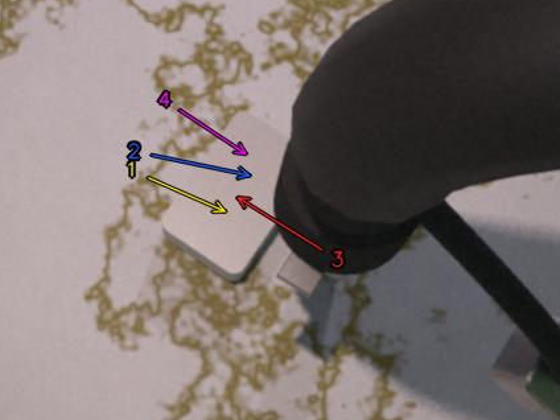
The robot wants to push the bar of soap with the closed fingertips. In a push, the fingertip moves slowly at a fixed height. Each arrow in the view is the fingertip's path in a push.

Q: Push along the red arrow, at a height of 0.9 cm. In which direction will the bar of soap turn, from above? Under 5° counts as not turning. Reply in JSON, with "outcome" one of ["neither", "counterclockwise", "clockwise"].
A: {"outcome": "neither"}
